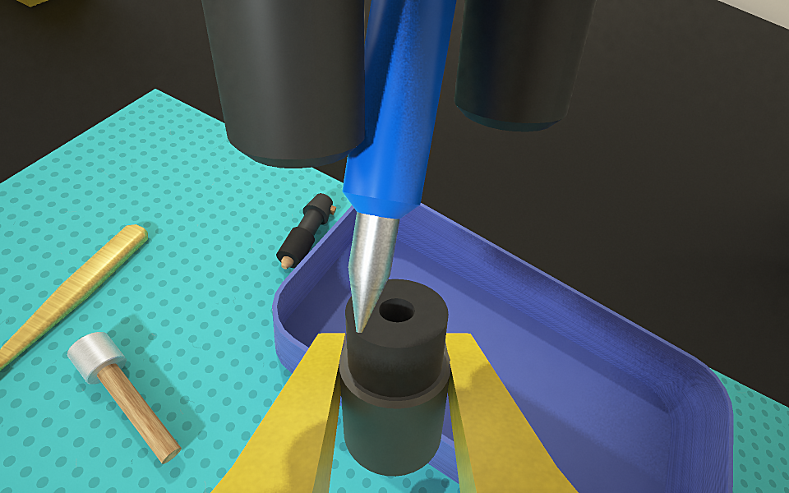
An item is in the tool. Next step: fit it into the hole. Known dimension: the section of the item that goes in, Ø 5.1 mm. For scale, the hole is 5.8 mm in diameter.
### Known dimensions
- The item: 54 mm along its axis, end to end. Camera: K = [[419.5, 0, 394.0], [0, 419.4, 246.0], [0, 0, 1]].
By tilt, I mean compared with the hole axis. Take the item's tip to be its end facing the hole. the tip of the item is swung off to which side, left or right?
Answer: left

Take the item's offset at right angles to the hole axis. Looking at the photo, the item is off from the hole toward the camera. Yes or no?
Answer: Yes

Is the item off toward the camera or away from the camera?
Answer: toward the camera

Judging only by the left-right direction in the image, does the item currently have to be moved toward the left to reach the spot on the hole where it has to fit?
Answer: No

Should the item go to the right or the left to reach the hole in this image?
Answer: The right

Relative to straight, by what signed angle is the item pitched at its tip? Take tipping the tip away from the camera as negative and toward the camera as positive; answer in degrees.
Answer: +24.5°

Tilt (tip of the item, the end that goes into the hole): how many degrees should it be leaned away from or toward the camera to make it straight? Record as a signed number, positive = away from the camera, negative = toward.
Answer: 24.5°
